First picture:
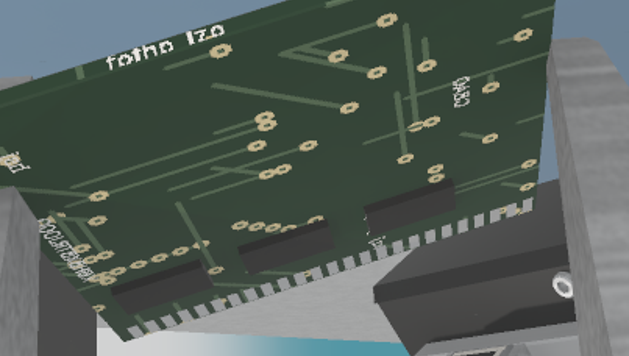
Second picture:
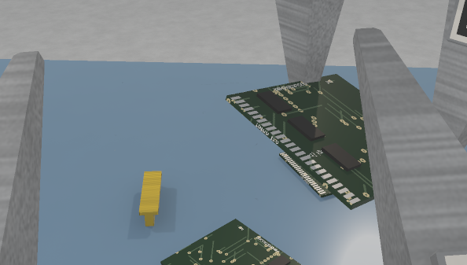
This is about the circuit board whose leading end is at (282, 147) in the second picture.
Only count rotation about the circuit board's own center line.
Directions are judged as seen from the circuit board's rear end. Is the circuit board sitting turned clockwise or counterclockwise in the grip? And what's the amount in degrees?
14° counterclockwise

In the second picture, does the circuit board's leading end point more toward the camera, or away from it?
Toward

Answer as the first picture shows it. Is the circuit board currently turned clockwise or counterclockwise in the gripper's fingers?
Counterclockwise

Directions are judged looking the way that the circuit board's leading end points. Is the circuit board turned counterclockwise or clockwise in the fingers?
Counterclockwise
